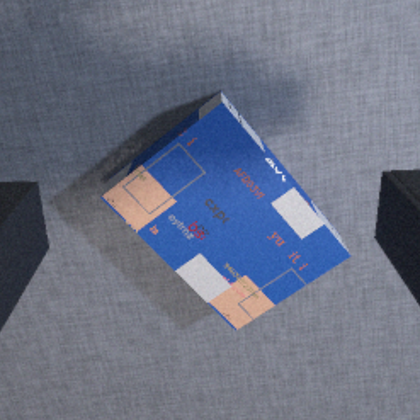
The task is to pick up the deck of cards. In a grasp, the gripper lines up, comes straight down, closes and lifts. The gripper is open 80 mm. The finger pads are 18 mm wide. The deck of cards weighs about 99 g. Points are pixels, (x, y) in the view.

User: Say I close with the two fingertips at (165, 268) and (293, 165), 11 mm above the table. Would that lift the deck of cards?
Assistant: Yes.
